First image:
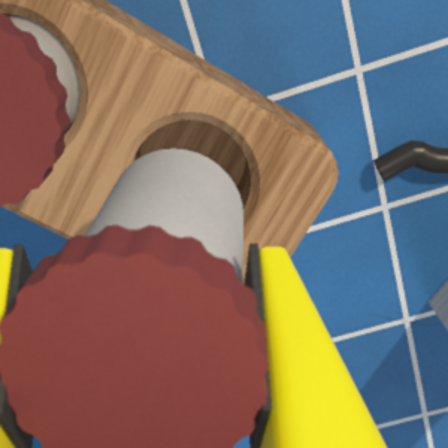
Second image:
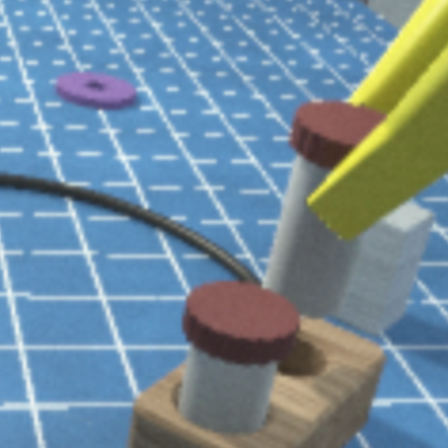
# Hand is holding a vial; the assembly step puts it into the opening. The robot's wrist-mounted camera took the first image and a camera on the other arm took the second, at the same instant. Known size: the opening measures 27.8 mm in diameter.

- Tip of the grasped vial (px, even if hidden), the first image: (176,215)
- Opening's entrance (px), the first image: (190,184)
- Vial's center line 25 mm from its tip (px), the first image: (162,266)
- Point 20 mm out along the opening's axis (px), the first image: (187,212)
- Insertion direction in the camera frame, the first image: [-0.02, -0.49, 0.87]
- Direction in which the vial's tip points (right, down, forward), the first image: [0.03, -0.51, 0.86]
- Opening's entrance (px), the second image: (287,350)
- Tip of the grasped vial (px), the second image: (302,297)
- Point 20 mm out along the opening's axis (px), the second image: (301,298)
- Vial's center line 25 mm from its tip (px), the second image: (322,228)
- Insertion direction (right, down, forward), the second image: [-0.14, 0.83, 0.54]
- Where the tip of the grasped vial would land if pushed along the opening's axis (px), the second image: (288,354)
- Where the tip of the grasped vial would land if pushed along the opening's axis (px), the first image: (180,185)
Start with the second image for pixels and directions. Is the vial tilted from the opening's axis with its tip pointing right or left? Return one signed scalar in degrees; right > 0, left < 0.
-2
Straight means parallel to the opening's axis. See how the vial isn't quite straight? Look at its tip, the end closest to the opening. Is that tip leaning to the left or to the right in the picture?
Left
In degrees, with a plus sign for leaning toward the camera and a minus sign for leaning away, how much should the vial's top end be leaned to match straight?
-3°
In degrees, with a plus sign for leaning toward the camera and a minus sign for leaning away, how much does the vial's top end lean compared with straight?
+3°
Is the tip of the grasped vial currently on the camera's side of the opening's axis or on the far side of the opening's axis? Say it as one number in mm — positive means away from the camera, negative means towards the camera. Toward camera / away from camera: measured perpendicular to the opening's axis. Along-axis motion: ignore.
-2.1
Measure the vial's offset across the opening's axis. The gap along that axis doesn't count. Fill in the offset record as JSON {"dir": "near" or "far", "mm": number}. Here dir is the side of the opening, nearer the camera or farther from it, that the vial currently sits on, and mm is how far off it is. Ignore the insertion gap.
{"dir": "near", "mm": 2.1}
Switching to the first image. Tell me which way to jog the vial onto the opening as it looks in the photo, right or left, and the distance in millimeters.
Right, 2.1 millimeters
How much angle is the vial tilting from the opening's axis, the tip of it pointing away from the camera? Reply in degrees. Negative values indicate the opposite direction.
-2
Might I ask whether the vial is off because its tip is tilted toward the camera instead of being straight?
Yes
